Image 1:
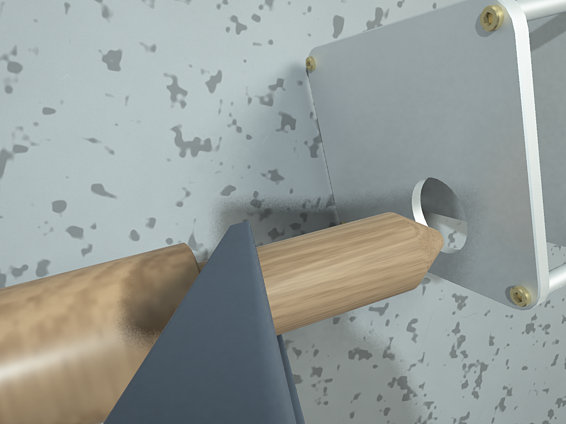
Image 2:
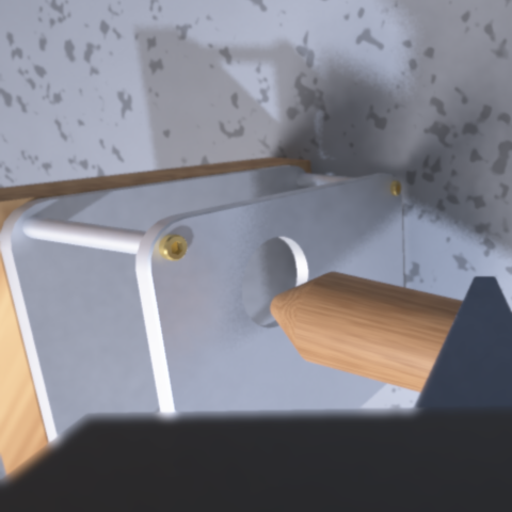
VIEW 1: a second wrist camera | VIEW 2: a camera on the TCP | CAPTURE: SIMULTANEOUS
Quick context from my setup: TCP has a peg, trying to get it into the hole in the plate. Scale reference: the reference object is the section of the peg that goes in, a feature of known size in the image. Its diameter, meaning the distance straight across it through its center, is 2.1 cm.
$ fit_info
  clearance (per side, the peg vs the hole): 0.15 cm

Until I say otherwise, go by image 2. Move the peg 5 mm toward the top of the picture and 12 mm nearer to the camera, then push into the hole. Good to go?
No. That move goes the wrong way. Swing the peg's back end 4° toward the top of the picture and 3° nearer to the camera, pivoting on its tip. Move the peg 5 mm toward the top of the picture and 12 mm further from the camera. Then push it straight in.

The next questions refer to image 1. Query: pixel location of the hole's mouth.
(437, 215)

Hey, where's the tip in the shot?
(436, 239)

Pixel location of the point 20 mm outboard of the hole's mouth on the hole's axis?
(382, 237)

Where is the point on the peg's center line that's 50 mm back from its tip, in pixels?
(263, 291)

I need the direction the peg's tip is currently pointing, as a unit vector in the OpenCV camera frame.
[0.92, -0.23, 0.33]

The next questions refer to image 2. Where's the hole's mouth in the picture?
(277, 282)

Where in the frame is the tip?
(278, 304)

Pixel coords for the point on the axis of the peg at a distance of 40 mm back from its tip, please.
(436, 344)

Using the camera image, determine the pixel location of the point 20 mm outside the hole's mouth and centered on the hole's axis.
(343, 292)

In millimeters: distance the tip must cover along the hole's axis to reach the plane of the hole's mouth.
12 mm

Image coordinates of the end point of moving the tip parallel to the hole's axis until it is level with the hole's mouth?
(237, 297)

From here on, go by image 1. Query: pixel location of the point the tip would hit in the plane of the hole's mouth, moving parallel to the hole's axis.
(471, 225)

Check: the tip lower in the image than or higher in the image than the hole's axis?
Lower
